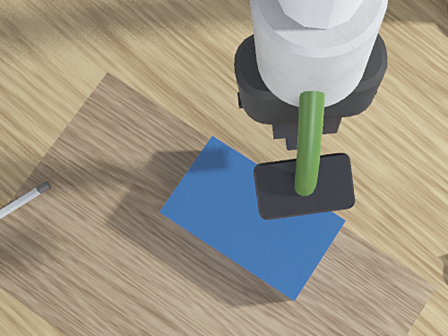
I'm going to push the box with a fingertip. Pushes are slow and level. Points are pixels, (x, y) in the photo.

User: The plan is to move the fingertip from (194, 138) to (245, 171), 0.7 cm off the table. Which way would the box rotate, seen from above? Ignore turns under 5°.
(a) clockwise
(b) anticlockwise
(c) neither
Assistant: a

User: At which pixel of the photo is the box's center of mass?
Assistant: (253, 220)

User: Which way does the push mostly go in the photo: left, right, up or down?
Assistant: right
